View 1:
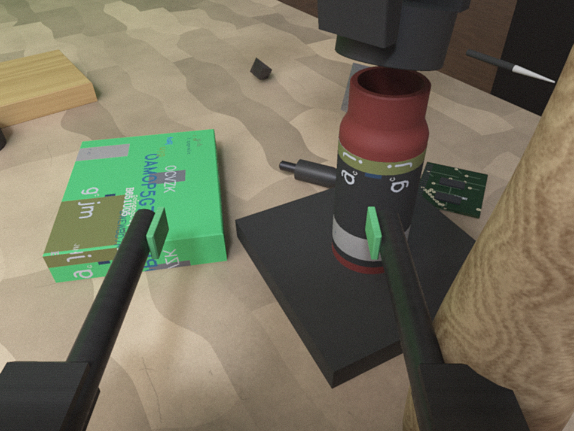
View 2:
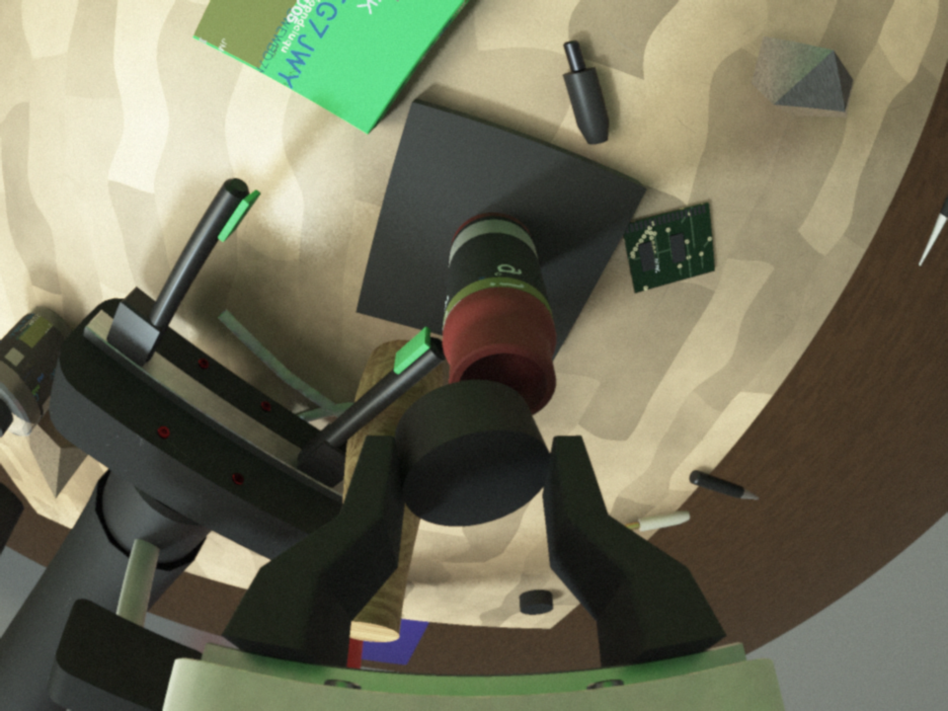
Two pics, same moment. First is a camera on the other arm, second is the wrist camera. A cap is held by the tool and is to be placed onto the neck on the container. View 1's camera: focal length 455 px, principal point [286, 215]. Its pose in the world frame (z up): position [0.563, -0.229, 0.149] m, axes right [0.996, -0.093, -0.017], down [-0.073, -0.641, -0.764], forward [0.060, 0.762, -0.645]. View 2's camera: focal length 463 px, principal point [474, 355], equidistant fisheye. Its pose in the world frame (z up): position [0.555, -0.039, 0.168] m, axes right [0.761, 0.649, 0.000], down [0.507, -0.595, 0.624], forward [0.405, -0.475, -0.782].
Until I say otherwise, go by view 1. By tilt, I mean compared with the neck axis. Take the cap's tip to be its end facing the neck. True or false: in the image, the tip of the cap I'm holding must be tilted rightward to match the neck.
True
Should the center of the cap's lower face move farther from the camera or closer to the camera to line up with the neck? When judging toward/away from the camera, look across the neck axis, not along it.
Farther
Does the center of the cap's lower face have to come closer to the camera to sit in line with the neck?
No
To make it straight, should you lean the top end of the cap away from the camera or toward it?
toward
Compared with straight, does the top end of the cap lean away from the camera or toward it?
away
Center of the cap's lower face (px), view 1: [387, 58]
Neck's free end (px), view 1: [390, 80]
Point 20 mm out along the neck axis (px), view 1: [399, 16]
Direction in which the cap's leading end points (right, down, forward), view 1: [-0.12, 0.86, 0.49]
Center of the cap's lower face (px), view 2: [463, 433]
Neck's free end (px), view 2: [502, 388]
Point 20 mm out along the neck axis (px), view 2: [507, 452]
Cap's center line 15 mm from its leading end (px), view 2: [479, 483]
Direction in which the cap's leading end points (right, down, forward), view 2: [-0.23, -0.58, 0.78]
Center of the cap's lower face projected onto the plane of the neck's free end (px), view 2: [464, 399]
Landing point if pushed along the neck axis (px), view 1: [383, 93]
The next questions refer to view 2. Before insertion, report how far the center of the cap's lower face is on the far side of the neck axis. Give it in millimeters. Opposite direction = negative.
3
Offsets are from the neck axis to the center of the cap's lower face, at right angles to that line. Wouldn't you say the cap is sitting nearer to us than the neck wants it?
No
